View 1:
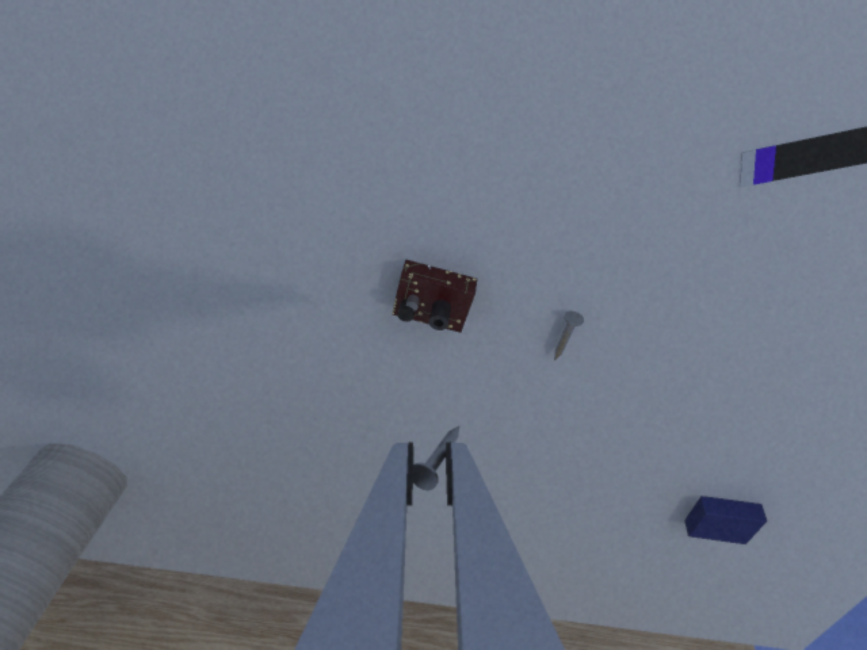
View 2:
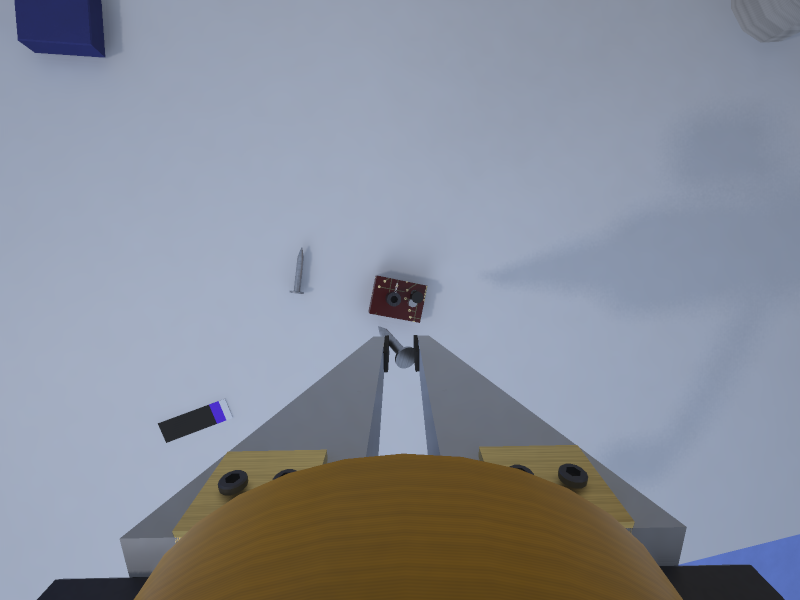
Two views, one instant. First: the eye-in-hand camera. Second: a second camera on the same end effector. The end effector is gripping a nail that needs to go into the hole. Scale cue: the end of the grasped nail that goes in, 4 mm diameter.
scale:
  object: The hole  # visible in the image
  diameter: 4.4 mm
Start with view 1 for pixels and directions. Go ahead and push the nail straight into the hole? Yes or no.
No. Swing the nail's rear end 18 degrees right and 17 degrees away from the camera, pivoting on its tip. Move the nail 14.1 mm left and 9.5 mm away from the camera. Then slide it straight in.
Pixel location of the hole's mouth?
[438, 323]
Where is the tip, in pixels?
[459, 426]
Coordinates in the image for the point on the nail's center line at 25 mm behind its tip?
[428, 470]
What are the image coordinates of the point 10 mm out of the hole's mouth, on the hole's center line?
[435, 339]
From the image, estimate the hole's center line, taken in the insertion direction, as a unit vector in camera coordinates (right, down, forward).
[0.15, -0.67, 0.73]
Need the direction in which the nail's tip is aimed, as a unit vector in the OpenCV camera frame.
[0.41, -0.36, 0.84]
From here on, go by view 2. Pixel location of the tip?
[378, 326]
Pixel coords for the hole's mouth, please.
[394, 299]
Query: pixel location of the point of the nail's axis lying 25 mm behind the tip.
[402, 353]
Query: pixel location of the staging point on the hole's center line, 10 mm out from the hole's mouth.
[396, 300]
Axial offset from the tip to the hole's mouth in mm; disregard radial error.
58.5 mm
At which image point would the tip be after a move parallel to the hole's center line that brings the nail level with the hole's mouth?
[369, 313]
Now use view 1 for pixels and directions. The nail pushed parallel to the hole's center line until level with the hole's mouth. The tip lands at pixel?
[474, 312]
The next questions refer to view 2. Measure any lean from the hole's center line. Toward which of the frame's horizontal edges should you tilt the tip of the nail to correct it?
Toward the bottom edge
